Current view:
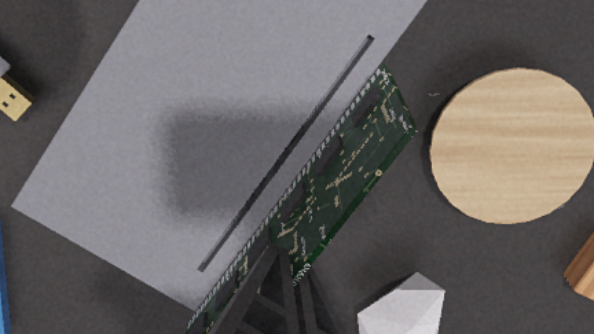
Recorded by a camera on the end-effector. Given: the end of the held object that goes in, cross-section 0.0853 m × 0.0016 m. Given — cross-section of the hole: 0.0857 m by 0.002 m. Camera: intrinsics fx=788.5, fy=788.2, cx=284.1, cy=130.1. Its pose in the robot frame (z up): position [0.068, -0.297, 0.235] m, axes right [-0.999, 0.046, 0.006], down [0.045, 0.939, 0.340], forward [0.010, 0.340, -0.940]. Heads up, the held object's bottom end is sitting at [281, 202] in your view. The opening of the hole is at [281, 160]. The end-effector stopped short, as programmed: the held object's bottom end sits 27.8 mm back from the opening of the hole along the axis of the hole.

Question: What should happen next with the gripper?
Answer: It's lined up and straight, so push it straight in.
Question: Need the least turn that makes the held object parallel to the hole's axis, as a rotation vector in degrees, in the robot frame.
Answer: [0, 0, 0]
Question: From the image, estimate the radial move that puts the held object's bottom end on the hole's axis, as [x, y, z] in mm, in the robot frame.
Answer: [0.1, 0.1, 0.0]
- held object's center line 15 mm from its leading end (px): [281, 230]
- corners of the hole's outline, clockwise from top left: [365, 39], [371, 43], [205, 269], [199, 265]
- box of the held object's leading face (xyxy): [191, 69, 382, 320]
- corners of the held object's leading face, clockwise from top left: [377, 69], [382, 73], [196, 320], [191, 317]
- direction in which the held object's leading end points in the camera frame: [-0.01, -0.34, 0.94]
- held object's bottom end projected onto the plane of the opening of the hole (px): [281, 160]
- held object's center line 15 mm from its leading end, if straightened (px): [281, 230]
